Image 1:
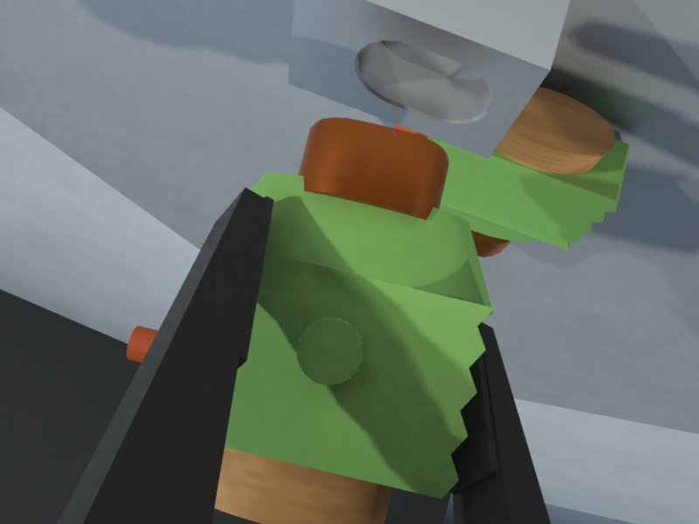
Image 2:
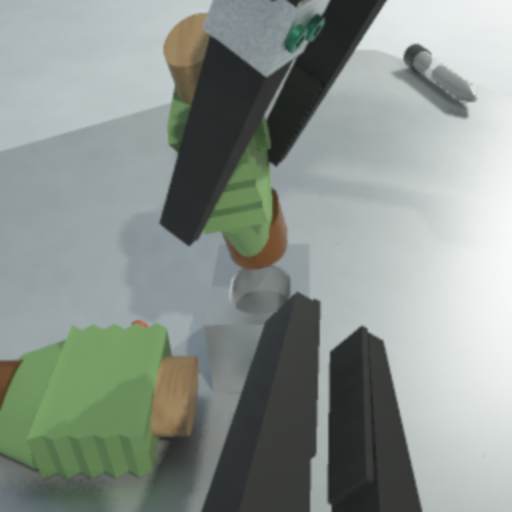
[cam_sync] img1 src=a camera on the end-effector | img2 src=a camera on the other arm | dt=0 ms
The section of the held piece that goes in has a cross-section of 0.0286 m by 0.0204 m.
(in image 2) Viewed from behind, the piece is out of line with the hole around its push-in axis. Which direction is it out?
Counterclockwise
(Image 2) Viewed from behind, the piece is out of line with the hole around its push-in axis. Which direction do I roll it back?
Clockwise
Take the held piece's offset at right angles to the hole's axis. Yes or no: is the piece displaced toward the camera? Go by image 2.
No
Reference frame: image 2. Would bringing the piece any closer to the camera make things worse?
No
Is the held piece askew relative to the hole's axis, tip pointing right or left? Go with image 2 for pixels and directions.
Right
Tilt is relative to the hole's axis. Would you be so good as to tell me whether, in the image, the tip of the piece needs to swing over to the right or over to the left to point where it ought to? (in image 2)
It needs to swing 11° over to the left.
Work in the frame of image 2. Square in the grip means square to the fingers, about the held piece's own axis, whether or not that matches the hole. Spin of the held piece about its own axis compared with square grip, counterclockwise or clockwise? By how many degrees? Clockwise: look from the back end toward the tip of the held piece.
Counterclockwise, 27°
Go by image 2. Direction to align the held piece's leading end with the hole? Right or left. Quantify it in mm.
Left, 0.8 mm
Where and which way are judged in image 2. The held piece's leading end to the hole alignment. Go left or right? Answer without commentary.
Left
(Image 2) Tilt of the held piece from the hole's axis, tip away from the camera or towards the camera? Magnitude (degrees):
Away, 6°
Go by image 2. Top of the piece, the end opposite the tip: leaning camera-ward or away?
Camera-ward
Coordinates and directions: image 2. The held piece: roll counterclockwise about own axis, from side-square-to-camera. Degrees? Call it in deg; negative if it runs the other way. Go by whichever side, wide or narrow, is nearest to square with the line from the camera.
-11
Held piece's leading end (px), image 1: (380, 142)
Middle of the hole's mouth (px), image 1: (422, 84)
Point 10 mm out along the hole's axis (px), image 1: (408, 124)
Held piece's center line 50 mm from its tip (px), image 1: (320, 391)
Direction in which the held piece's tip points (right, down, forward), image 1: [0.23, -0.96, 0.15]
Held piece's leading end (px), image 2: (259, 243)
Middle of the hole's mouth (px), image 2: (260, 288)
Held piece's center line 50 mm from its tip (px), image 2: (218, 116)
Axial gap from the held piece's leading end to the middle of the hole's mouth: 16.6 mm
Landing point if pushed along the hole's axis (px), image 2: (262, 281)
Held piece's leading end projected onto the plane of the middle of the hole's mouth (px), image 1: (404, 76)
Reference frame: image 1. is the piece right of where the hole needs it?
no
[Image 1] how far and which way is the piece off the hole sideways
4.0 mm left
